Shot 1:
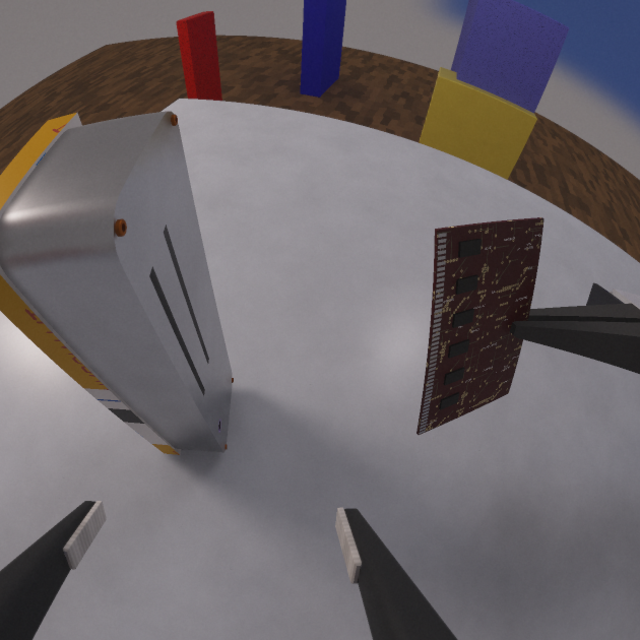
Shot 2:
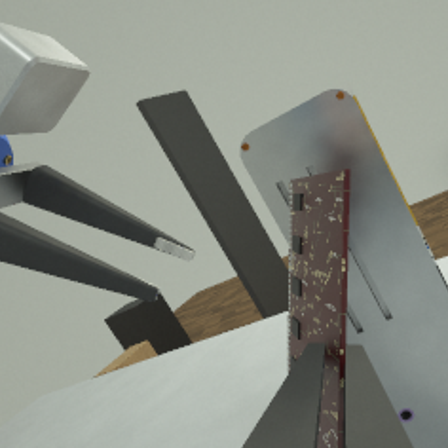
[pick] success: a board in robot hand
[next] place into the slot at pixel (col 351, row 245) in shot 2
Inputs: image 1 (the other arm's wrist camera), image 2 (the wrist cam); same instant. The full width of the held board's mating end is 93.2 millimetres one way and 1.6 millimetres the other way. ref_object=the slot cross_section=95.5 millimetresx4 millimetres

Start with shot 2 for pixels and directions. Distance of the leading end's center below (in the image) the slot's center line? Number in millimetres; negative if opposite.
-0.8

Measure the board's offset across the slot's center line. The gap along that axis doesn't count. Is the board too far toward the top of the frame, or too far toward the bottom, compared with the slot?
Too far toward the top

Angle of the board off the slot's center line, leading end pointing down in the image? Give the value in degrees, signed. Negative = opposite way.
10

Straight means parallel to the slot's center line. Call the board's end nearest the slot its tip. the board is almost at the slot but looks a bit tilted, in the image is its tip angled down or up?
its tip is angled down.

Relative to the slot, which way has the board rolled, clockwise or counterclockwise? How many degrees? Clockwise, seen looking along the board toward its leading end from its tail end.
30° clockwise

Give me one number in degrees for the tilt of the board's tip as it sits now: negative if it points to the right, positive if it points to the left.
+20°

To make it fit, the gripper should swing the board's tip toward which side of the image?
Right
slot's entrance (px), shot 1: (191, 311)
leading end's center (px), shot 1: (428, 349)
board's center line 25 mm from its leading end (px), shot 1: (474, 334)
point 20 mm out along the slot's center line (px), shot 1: (238, 312)
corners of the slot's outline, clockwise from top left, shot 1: (166, 224), (209, 358), (208, 364), (163, 232)
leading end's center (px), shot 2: (290, 308)
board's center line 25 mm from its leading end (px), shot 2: (306, 323)
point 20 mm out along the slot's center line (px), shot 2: (350, 255)
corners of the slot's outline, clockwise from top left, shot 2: (305, 168), (312, 164), (392, 317), (386, 320)
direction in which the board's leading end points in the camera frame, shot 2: [-0.31, -0.10, 0.95]
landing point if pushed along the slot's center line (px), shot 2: (311, 244)
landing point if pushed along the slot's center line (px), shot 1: (178, 337)

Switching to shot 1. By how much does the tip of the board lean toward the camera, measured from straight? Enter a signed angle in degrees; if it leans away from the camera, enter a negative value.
12°

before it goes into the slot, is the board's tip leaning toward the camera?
yes
